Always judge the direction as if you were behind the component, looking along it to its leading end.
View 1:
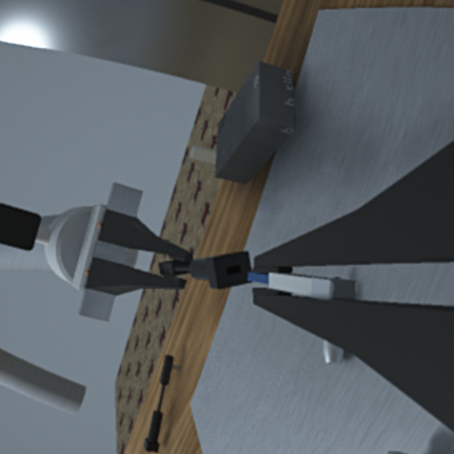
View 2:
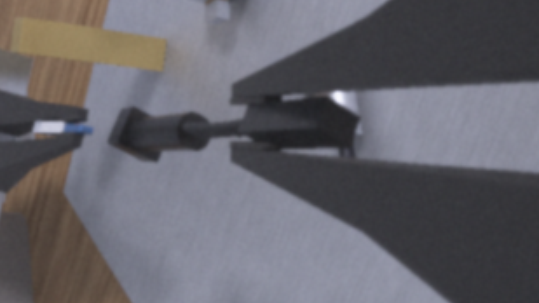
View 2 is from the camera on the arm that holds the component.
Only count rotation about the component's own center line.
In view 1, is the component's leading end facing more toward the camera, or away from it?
toward

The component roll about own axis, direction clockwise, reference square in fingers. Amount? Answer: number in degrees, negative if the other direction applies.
25
